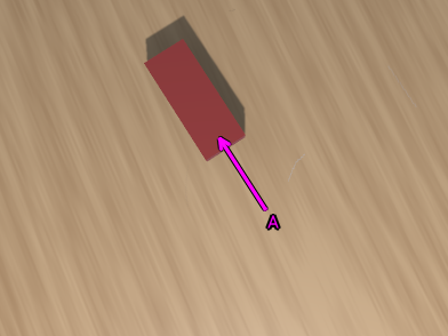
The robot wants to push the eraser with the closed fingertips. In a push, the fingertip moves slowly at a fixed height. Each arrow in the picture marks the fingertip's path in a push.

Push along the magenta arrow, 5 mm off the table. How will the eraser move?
It slides along with almost no turn.
